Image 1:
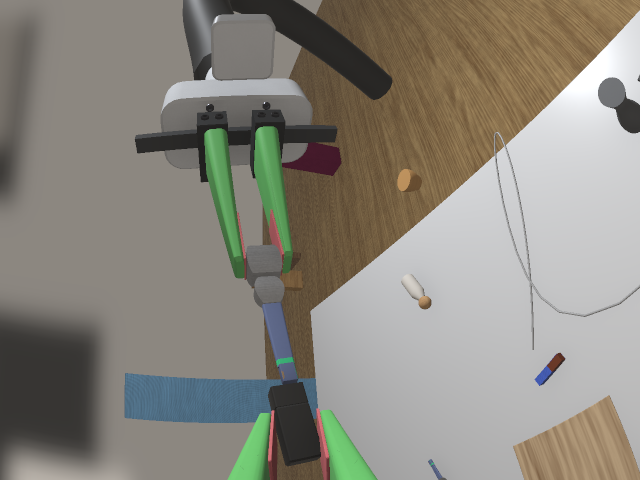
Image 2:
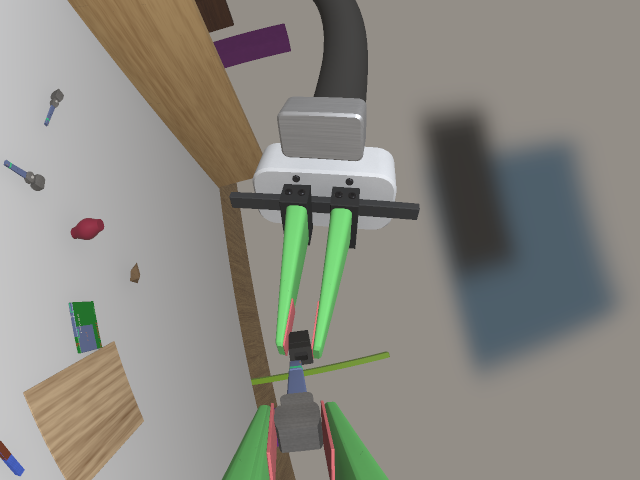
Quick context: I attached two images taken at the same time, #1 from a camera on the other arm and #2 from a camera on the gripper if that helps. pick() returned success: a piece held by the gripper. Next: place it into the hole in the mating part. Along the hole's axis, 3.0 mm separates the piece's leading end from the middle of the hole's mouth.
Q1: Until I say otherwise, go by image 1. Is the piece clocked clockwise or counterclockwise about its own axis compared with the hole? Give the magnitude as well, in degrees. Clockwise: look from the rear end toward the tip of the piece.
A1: Clockwise, 1°

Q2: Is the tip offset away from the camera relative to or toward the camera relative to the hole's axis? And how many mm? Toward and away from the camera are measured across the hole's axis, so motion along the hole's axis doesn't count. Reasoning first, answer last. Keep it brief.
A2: Image 1: tip at (290, 382), hole at (284, 389)
Image 2: tip at (295, 364), hole at (301, 356)
Let g be the gap along the axis, d the offset away from image 1's camera, and s the offset to the right in image 1
s ≈ 2.2 mm
In image 1 it looks 1.9 mm out along the axis: 0.94 g - 0.33 d = 1.9
In image 2 it looks 3.2 mm out along the axis: 0.39 g + 0.9 d - 0.2 s = 3.2
Solving: g = 3.0 mm, d = 2.8 mm
=> Away, 2.8 mm

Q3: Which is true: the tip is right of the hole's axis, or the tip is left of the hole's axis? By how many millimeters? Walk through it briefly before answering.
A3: Tip at (290, 382), hole at (284, 389)
Gap along the axis ≈ 3.0 mm
Pushed straight in, it lands at (292, 390)
Its miss has a component of 7.1 px right
Scale that way ≈ 3.16 px/mm
Offset = 7.1 / 3.16 = 2.2 mm
=> Right, 2.2 mm

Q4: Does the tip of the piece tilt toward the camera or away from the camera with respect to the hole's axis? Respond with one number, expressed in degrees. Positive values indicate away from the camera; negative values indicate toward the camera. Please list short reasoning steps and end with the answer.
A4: Tip at (290, 382)
50 mm back along its center line: (263, 266)
If it were straight, that would be at (261, 267)
The difference has a component of 1.3 px toward the camera
At about 1.59 px/mm, that's 1.3 / 1.59 = 0.8 mm
Its rear end leans asin(0.8 / 50) = 1° that way, so its tip points away from the camera
=> 1

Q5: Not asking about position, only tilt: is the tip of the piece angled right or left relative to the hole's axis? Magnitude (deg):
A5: Left, 1°

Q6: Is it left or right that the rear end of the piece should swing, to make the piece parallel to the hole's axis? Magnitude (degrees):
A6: Left, 1°
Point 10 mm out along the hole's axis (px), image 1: (277, 361)
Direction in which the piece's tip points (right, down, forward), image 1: [0.25, 0.70, -0.66]
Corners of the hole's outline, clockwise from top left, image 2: (293, 353), (307, 351), (308, 359), (295, 361)
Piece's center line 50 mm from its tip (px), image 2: (298, 426)
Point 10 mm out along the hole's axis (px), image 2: (302, 365)
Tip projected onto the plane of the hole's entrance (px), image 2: (295, 361)

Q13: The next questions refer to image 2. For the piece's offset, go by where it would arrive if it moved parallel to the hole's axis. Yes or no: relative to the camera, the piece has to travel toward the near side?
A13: Yes
